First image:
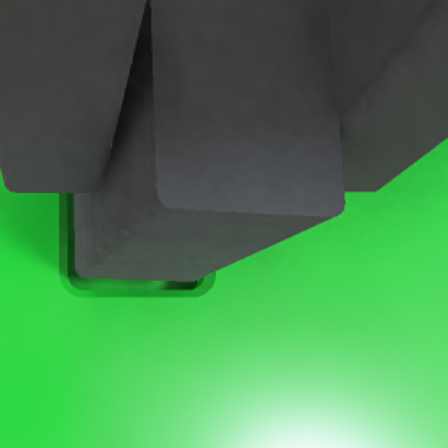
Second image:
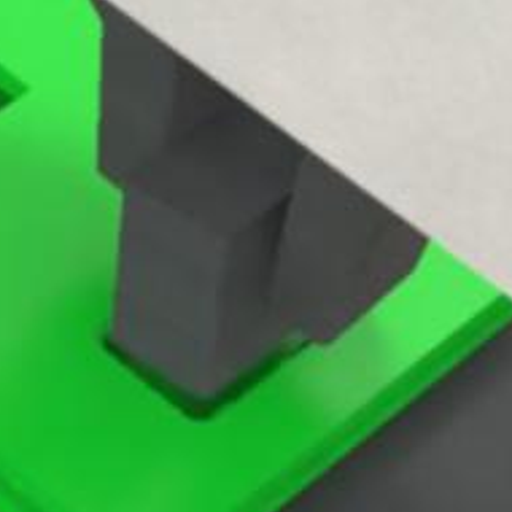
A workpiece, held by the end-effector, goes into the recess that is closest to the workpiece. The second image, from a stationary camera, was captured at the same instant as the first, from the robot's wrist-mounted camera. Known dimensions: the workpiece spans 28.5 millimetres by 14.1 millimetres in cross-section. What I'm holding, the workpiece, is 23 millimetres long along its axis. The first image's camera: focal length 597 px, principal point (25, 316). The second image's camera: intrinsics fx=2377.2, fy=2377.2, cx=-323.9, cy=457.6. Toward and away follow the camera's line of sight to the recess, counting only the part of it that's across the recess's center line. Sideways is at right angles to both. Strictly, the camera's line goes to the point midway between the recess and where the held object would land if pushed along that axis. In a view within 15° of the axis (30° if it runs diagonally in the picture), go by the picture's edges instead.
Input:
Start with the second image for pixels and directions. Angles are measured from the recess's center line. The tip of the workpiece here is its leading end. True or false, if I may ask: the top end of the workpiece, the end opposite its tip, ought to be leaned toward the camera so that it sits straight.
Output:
True
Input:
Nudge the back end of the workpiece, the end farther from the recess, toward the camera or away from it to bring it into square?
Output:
Toward the camera
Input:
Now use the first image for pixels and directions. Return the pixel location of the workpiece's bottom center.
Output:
(135, 153)
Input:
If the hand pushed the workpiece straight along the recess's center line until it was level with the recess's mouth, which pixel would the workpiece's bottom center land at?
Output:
(133, 158)
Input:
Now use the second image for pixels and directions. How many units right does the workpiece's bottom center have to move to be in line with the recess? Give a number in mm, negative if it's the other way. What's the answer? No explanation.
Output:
-0.1
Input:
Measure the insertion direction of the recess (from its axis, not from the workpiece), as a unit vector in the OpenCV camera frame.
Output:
[-0.04, 0.59, 0.81]
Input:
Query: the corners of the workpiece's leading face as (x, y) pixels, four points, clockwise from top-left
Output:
(105, 336), (272, 213), (370, 271), (203, 400)
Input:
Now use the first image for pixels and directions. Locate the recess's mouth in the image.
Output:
(134, 159)
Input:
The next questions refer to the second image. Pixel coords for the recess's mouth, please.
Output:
(235, 310)
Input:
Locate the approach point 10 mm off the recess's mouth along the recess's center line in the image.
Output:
(257, 252)
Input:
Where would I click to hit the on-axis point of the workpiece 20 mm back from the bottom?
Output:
(258, 167)
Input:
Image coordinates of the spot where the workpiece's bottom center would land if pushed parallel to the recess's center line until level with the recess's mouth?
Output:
(236, 311)
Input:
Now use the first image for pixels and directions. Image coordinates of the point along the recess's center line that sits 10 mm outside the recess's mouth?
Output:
(153, 118)
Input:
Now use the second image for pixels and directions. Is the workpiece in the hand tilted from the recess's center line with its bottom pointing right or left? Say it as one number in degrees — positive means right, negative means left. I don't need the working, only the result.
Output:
+8.6
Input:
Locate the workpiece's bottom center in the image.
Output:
(239, 303)
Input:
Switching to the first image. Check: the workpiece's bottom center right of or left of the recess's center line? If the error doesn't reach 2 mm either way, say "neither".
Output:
neither
